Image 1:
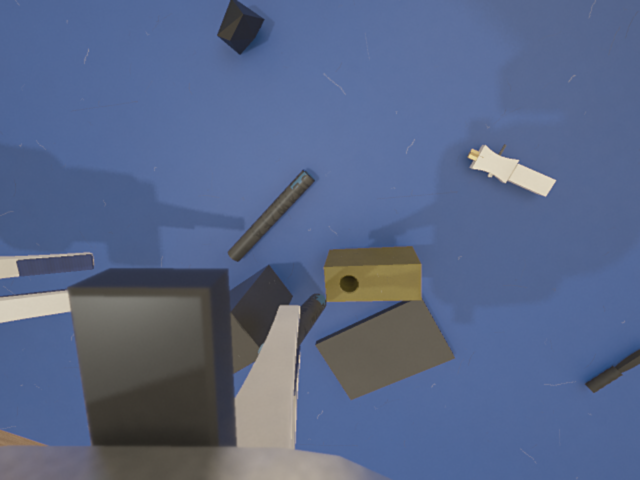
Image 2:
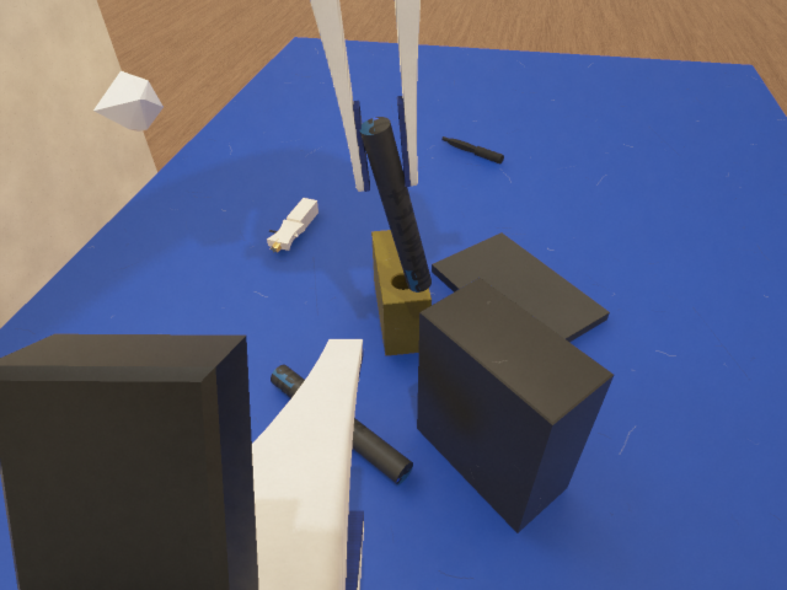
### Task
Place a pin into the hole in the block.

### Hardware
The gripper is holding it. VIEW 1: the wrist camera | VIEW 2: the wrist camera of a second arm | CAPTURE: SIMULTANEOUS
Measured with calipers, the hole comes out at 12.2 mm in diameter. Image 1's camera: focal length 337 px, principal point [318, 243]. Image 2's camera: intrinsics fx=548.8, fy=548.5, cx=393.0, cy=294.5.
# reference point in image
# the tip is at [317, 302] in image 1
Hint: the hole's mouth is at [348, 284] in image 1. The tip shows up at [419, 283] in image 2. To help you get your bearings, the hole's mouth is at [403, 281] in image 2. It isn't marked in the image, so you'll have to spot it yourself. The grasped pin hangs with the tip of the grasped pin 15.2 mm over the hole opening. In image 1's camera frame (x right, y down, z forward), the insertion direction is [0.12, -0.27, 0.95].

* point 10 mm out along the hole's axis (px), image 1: [348, 290]
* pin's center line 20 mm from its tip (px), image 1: [310, 310]
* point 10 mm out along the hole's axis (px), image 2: [403, 266]
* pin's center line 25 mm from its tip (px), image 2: [409, 246]
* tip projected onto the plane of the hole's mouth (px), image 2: [419, 305]
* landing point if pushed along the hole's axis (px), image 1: [320, 292]
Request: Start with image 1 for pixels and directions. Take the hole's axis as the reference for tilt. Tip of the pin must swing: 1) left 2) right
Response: 1
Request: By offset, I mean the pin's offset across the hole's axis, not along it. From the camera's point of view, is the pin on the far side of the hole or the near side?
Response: The far side
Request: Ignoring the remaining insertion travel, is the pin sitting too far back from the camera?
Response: Yes.
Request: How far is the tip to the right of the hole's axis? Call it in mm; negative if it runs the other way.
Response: -17
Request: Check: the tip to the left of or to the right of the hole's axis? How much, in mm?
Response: 17 mm left
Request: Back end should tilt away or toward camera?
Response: away
